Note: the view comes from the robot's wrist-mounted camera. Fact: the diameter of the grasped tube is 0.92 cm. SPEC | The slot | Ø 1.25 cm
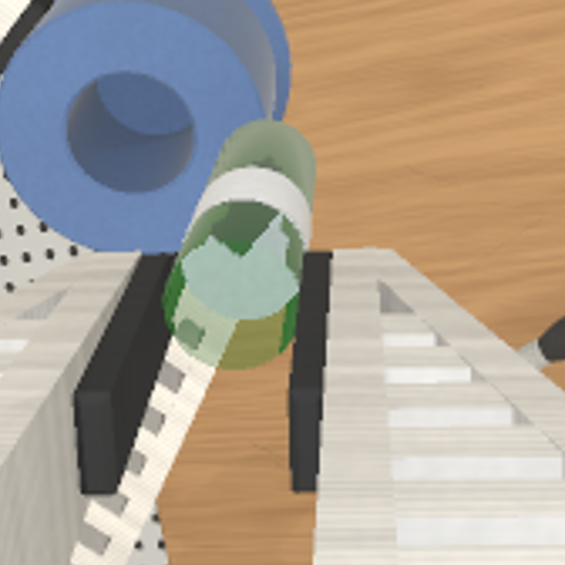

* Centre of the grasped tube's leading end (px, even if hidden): [267, 165]
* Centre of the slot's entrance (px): [129, 136]
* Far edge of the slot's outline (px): [114, 192]
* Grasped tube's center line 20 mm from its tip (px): [252, 228]
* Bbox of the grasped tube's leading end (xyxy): [223, 122, 311, 207]
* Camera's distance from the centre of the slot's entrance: 12.7 cm
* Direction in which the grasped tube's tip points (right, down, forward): [0.02, -0.27, 0.96]
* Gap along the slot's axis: 5 mm
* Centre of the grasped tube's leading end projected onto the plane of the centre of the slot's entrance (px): [270, 144]

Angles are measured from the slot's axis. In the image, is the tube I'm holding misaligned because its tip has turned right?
Yes

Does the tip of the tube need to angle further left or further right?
Further left

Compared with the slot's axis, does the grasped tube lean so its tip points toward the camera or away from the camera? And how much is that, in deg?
7.4° away

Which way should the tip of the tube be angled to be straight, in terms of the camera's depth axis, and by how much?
Toward the camera, 7.4°

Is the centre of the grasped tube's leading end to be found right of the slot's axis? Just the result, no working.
Yes

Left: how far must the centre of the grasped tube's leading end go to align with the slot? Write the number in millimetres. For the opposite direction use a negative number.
13
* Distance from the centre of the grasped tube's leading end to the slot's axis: 14 mm
